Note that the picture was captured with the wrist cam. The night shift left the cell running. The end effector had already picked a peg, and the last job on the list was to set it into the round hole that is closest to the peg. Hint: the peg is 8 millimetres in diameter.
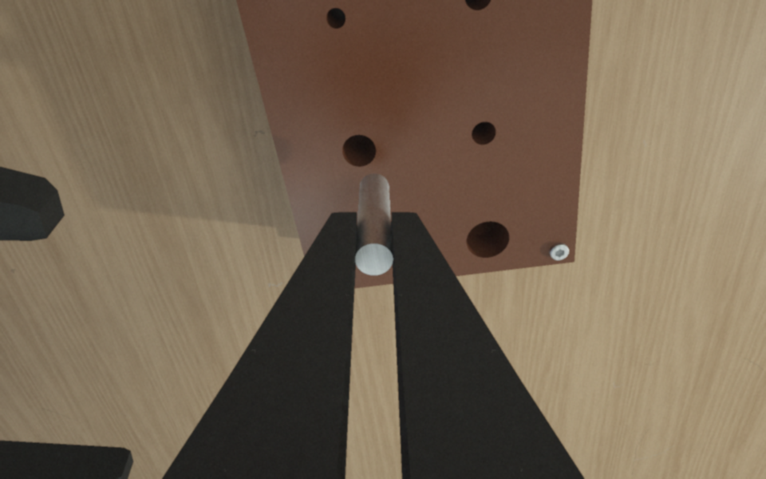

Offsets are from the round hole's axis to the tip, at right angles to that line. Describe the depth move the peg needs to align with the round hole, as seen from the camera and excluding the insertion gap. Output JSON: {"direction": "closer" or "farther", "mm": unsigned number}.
{"direction": "closer", "mm": 5}
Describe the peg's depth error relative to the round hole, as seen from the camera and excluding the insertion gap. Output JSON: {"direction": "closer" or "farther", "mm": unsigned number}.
{"direction": "farther", "mm": 5}
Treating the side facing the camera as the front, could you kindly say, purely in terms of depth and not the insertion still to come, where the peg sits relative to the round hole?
Behind it
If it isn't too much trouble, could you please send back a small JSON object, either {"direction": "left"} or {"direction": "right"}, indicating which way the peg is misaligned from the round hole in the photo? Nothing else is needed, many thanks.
{"direction": "right"}
